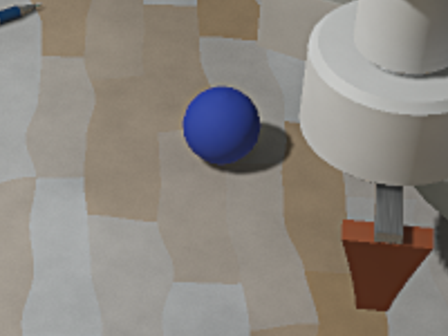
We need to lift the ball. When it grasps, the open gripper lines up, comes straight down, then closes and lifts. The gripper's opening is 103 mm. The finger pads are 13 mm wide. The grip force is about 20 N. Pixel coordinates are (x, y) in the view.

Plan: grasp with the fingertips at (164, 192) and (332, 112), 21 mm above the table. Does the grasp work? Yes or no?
No
